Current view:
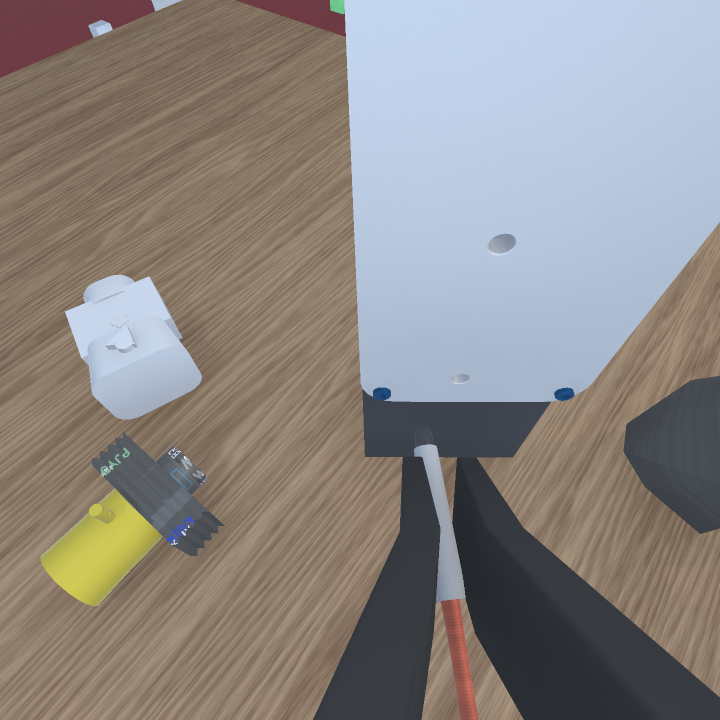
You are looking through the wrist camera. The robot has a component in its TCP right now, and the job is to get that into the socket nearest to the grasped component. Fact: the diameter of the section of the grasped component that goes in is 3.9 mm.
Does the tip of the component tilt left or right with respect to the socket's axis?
Left

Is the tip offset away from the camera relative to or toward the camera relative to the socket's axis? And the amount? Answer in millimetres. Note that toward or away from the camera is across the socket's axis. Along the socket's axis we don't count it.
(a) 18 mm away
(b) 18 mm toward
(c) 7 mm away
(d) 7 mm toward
d

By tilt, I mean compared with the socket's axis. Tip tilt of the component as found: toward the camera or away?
As found, the tip is tilted 5° toward the camera.

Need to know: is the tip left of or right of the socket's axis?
Left
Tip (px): (422, 429)
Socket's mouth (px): (460, 379)
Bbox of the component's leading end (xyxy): [416, 426, 428, 431]
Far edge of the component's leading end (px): (422, 431)
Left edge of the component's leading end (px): (416, 430)
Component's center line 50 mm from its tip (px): (467, 706)
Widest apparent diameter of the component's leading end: 12 px
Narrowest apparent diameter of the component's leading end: 4 px
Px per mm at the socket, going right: 4.1
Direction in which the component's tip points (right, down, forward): [-0.09, -0.86, 0.50]

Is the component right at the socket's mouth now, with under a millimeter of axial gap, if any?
No
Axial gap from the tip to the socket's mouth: 16 mm
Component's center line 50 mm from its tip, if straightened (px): (440, 709)
